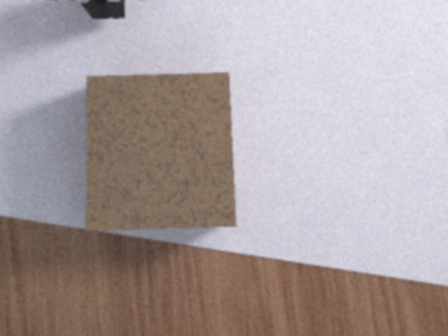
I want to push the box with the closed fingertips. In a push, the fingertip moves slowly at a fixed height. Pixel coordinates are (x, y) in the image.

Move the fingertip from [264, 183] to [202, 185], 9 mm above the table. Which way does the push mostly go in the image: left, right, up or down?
left

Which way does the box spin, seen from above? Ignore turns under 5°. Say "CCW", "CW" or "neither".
CW
